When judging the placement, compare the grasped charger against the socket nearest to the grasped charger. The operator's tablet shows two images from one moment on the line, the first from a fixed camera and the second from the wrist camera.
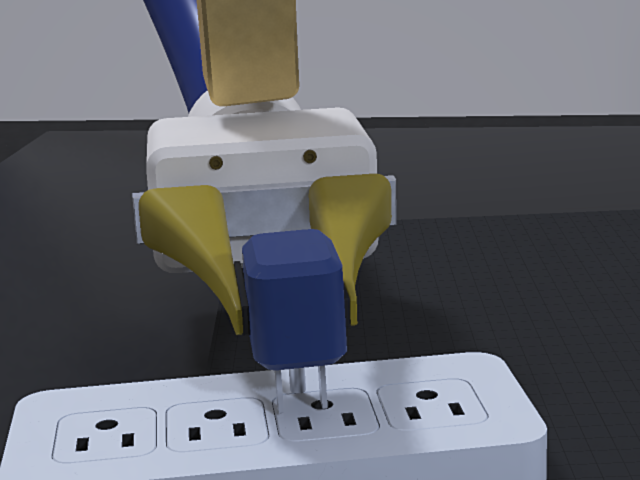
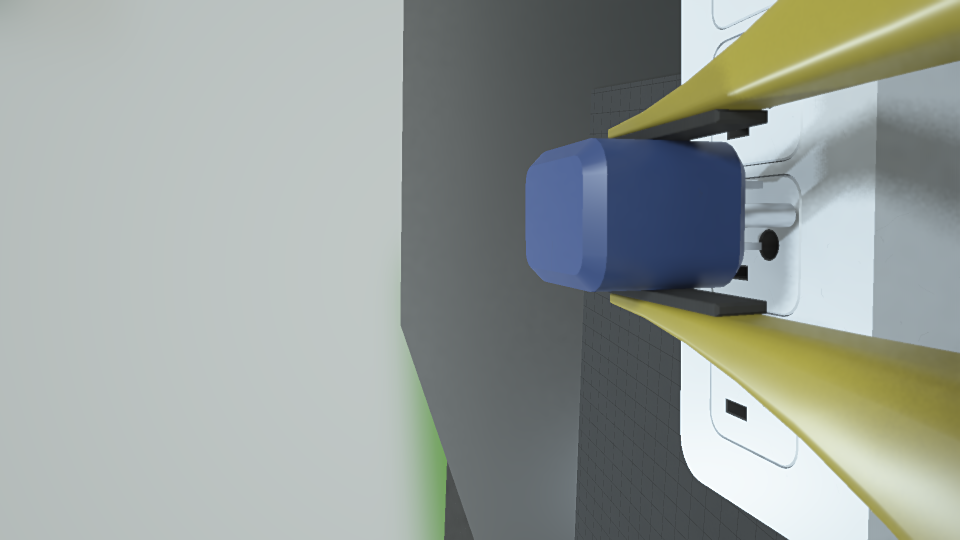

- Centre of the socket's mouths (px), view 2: (751,244)
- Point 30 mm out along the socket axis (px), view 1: (320,317)
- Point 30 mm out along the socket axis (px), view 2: (624,248)
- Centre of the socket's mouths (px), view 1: (324,413)
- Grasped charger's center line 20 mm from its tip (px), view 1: (296,336)
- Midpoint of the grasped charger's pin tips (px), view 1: (300,399)
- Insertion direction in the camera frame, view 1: [0.04, 0.95, 0.31]
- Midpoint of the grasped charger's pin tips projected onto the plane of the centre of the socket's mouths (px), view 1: (300,403)
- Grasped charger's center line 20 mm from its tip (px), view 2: (682,215)
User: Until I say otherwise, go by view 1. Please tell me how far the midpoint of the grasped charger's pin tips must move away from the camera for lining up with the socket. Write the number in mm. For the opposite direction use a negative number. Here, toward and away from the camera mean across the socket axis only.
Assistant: -7.3
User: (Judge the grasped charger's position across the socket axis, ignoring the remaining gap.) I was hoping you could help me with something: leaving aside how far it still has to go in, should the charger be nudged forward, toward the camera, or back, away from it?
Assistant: forward
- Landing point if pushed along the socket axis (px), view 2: (775,215)
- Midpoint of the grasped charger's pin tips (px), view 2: (770,215)
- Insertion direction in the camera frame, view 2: [0.97, -0.03, 0.24]
